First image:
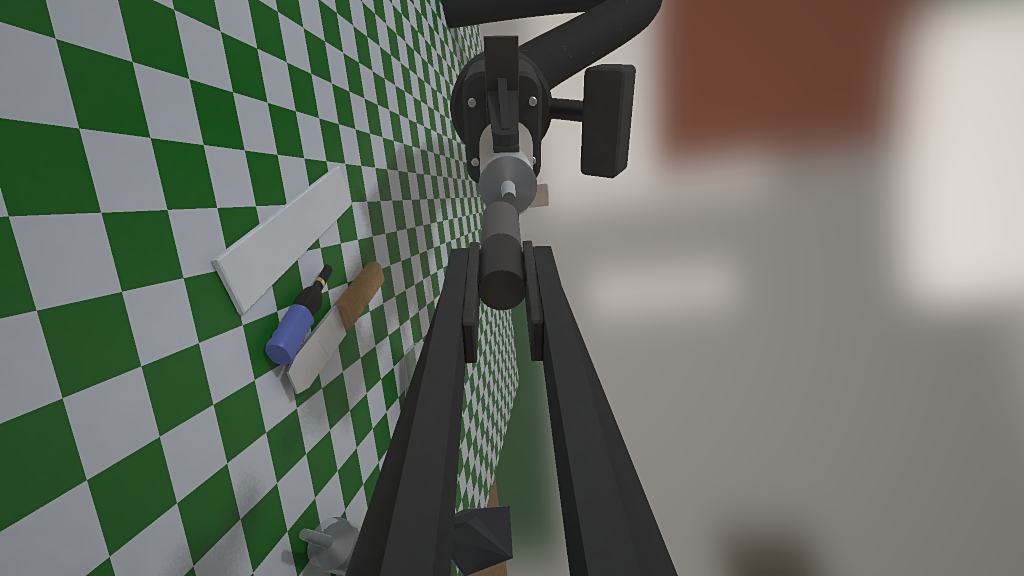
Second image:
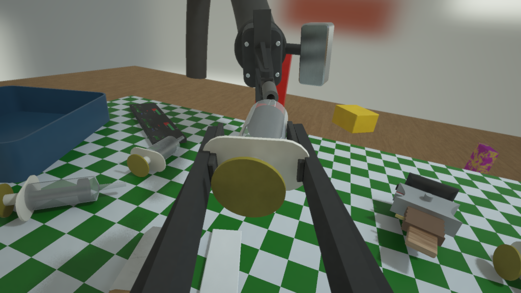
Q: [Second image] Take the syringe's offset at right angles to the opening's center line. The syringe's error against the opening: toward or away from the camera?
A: Toward

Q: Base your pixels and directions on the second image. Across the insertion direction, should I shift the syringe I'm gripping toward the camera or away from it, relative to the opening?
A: I should shift it away from the camera.

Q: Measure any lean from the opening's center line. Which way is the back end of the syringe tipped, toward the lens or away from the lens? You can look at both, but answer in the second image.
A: Toward the lens

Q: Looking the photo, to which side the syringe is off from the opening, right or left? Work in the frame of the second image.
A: Right

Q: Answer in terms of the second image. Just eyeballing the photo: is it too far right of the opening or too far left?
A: It's too far right.

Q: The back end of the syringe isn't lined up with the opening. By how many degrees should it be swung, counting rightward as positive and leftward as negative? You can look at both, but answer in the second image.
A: +10°

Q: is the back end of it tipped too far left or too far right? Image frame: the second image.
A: left

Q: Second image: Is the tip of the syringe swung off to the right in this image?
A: Yes.
